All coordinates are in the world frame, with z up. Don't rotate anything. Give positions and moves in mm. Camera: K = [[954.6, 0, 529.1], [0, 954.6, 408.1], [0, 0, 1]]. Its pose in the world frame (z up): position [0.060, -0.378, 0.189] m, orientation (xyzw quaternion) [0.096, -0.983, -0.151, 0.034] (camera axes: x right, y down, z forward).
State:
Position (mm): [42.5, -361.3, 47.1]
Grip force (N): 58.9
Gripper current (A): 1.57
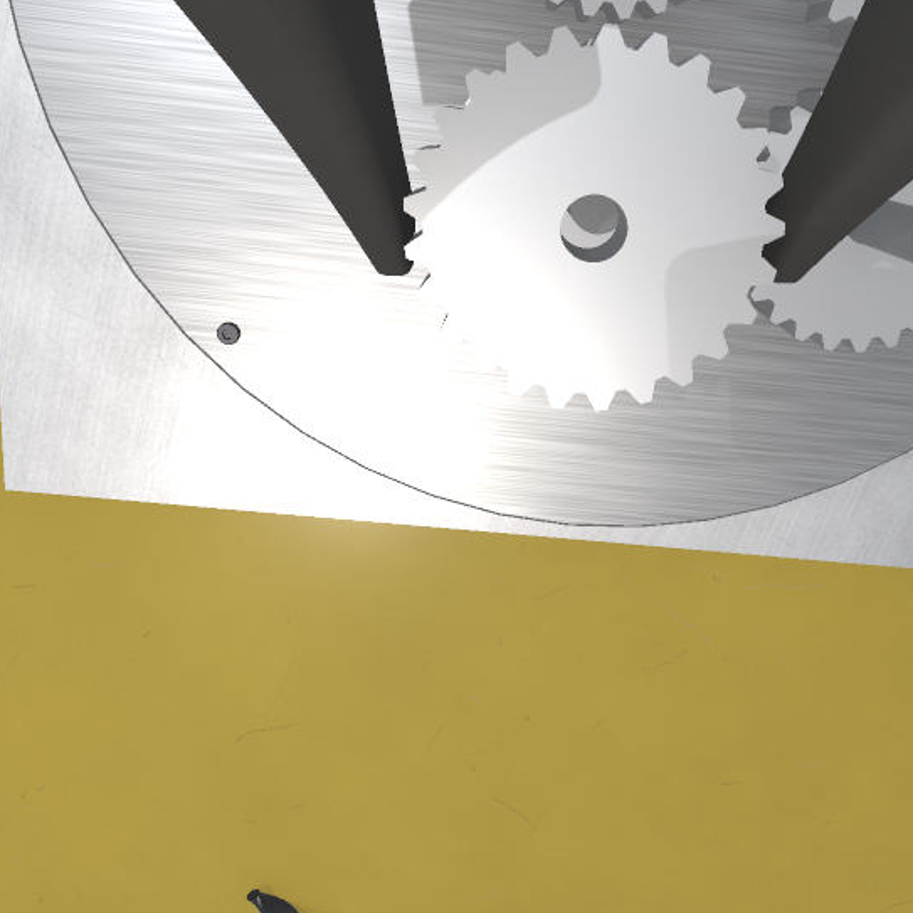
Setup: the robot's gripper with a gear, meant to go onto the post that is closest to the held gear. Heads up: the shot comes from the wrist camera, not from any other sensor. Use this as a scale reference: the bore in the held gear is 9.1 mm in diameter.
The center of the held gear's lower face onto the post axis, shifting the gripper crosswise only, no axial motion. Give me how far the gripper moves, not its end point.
[-1.9, -1.7, 0.0]
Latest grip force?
58.9 N
